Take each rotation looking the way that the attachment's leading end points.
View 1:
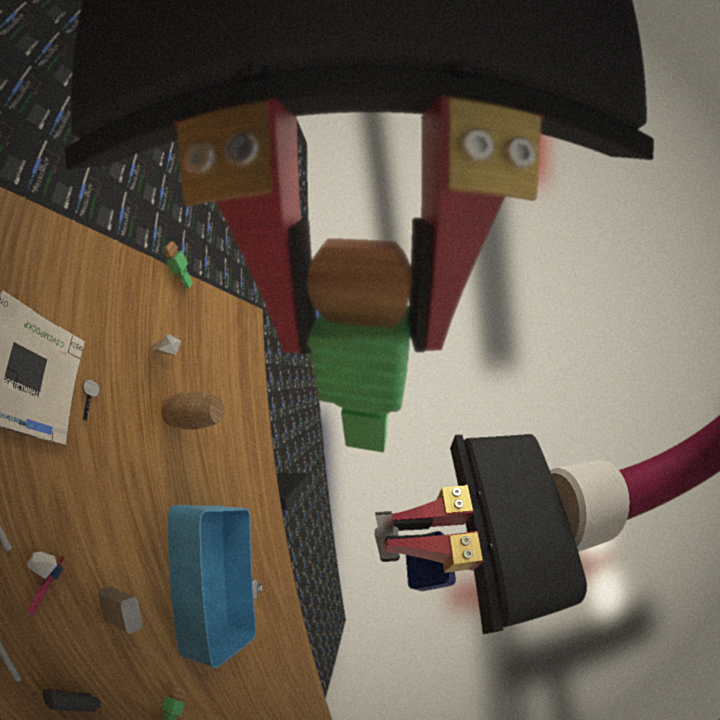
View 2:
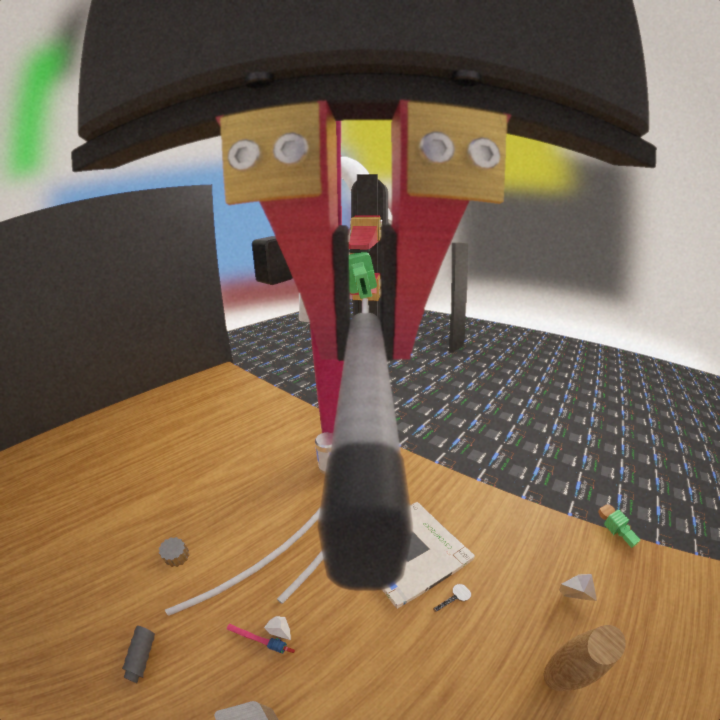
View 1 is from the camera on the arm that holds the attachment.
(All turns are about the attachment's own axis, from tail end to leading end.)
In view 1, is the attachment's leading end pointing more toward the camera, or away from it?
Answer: away

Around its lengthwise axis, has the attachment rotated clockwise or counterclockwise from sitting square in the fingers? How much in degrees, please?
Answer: clockwise, 13°
